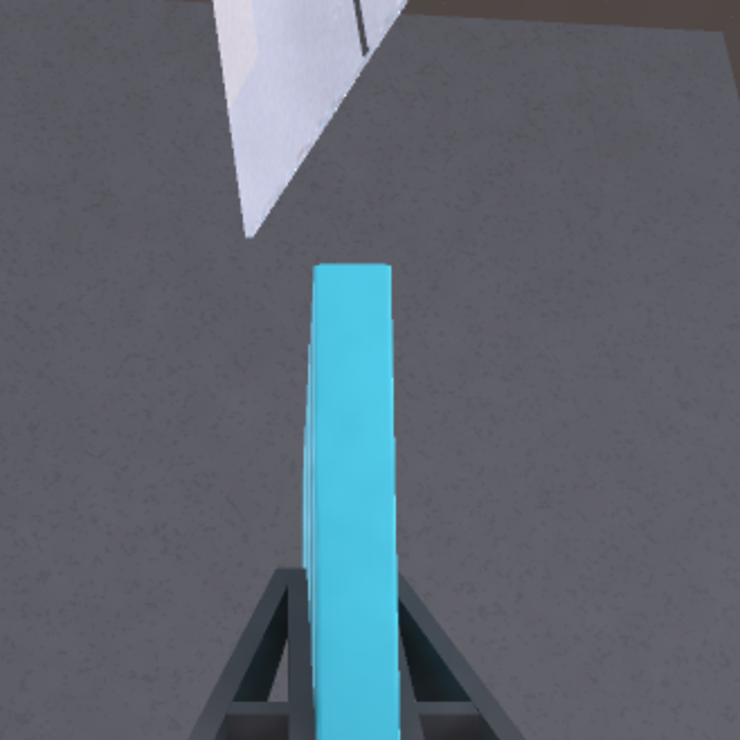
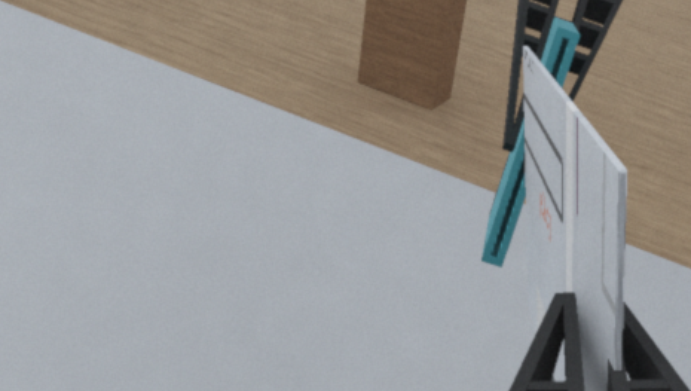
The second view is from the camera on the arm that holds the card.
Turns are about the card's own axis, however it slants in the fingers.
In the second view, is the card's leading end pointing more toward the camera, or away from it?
away
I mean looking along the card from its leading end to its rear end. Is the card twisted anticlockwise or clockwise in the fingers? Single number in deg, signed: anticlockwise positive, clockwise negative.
0
